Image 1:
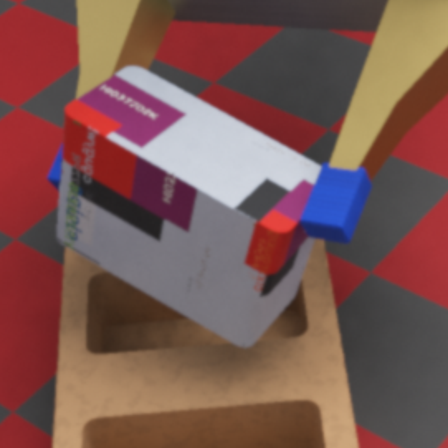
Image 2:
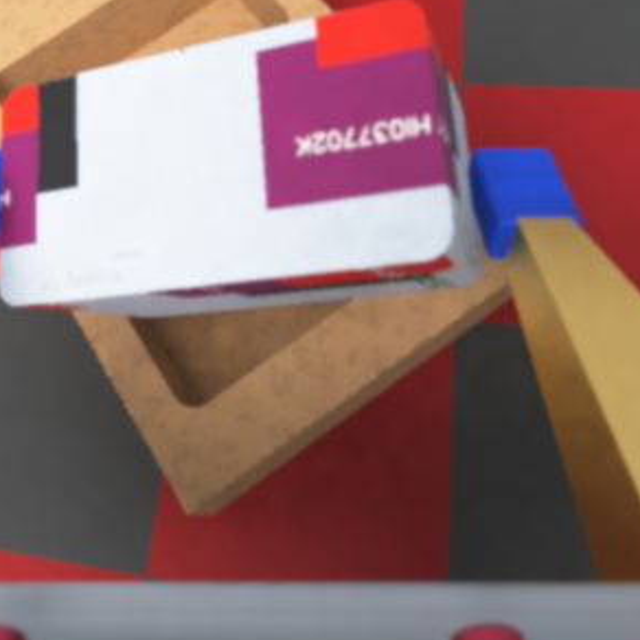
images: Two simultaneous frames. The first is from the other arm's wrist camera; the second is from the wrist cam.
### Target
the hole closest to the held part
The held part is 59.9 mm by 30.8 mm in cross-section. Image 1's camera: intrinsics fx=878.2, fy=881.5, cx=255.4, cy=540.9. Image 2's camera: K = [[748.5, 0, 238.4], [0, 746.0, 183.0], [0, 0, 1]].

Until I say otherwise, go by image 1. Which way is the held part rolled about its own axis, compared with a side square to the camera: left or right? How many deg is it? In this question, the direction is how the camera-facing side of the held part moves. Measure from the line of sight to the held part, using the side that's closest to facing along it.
24 deg left
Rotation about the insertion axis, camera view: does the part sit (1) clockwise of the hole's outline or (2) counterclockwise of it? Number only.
1
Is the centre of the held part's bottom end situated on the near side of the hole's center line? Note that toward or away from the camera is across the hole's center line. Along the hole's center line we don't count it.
No
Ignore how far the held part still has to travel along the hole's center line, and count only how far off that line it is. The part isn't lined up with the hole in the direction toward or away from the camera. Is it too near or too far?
Too far
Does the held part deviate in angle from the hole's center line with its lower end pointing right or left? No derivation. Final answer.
Left
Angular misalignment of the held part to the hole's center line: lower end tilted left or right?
Left
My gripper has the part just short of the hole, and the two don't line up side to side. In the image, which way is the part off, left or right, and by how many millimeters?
Left, 3 mm
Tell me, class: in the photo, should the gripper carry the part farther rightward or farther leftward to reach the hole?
It should carry it farther rightward.
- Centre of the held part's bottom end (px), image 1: (178, 265)
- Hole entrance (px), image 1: (195, 303)
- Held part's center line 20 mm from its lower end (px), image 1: (192, 201)
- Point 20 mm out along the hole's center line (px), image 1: (187, 246)
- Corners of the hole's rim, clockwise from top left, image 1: (88, 273), (298, 255), (310, 336), (85, 355)
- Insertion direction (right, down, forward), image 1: [0.05, 0.52, 0.85]
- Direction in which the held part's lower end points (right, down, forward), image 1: [-0.24, 0.54, 0.81]
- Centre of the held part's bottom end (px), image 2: (287, 210)
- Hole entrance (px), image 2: (280, 244)
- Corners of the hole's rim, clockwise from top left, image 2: (99, 271), (361, 93), (472, 214), (186, 417)
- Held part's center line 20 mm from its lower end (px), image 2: (241, 186)
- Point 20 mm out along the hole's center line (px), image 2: (264, 203)
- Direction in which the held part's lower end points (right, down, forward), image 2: [0.39, 0.20, 0.90]
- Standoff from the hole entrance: 13 mm
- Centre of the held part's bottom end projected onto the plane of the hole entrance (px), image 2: (295, 237)
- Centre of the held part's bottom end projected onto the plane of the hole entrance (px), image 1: (184, 303)
